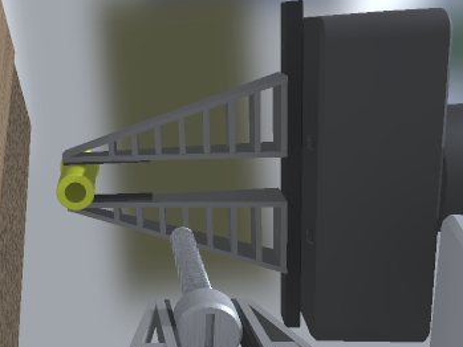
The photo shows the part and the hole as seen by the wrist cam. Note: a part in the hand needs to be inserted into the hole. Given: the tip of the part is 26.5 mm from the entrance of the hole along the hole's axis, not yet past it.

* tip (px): [181, 237]
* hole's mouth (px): [75, 192]
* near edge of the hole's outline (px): [73, 182]
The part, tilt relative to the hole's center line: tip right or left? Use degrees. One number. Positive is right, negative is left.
2
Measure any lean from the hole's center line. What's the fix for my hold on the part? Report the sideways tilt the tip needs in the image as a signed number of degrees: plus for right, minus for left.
-2°
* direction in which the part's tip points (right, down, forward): [0.03, -0.22, 0.98]
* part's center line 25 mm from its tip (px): [191, 272]
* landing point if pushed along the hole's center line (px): [171, 209]
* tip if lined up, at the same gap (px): [71, 218]
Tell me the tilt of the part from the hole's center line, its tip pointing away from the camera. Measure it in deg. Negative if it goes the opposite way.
1
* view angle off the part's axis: 24°
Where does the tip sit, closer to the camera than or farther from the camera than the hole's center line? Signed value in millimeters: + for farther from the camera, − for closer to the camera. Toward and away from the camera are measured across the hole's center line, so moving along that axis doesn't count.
11.2
